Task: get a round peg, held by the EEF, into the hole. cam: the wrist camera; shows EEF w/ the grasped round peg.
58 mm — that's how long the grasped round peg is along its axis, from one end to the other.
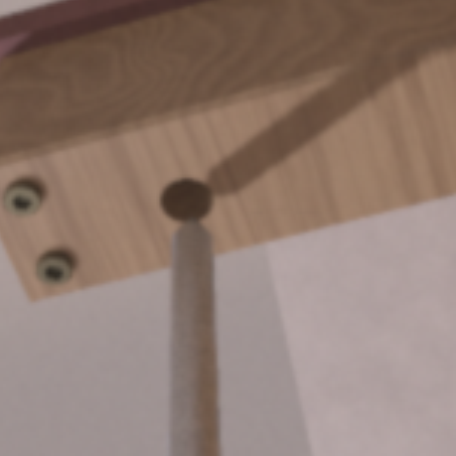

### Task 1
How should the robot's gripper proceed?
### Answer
It's lined up and straight, so slide it straight in.

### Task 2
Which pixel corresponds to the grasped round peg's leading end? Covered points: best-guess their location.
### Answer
x=192, y=223

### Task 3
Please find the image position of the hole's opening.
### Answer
x=187, y=200

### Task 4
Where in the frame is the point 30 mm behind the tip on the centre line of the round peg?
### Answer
x=194, y=439

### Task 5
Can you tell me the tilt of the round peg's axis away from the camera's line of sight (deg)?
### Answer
40°

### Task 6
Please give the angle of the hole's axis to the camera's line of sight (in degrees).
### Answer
39°

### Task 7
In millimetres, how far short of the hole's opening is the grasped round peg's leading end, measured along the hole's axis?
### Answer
4 mm

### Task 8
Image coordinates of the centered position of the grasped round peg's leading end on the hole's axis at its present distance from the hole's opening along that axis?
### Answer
x=187, y=220

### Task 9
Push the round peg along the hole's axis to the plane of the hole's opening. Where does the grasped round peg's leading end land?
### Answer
x=191, y=204

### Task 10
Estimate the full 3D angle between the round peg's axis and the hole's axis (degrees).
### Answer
0°
